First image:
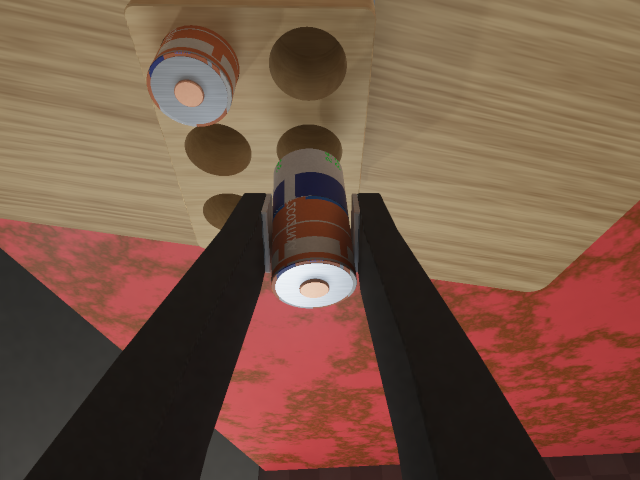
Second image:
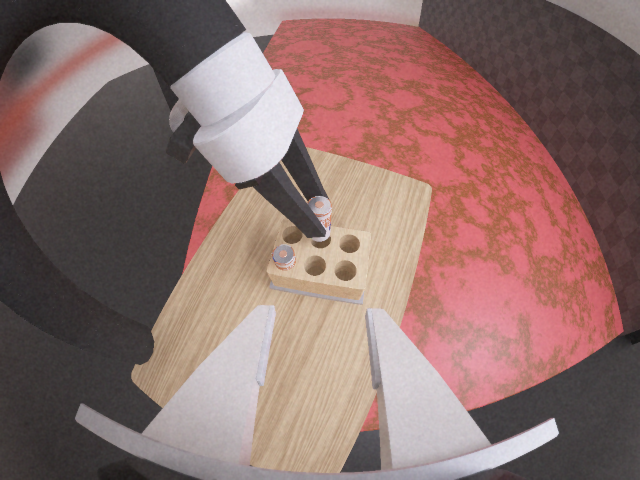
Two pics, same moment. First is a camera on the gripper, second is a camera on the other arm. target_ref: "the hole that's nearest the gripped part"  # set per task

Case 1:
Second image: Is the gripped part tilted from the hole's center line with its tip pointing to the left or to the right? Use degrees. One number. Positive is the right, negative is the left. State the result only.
-1
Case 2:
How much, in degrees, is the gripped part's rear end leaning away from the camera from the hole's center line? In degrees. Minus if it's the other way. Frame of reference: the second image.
3
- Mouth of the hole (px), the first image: (309, 152)
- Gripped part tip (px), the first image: (308, 175)
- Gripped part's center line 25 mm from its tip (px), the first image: (311, 225)
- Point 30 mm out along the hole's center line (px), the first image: (307, 205)
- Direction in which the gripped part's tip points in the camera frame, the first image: [-0.06, -0.76, 0.65]
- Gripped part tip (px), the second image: (319, 232)
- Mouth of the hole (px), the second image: (320, 239)
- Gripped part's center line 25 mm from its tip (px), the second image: (319, 219)
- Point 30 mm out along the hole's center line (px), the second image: (320, 226)
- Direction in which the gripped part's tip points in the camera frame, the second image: [0.00, 0.54, 0.84]
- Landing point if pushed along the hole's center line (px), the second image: (319, 238)
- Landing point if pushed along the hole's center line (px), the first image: (309, 149)
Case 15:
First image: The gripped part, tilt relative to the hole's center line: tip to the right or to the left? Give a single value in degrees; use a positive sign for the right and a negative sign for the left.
-4
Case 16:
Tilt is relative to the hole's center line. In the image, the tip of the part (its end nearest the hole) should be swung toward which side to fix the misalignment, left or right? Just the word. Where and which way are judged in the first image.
right
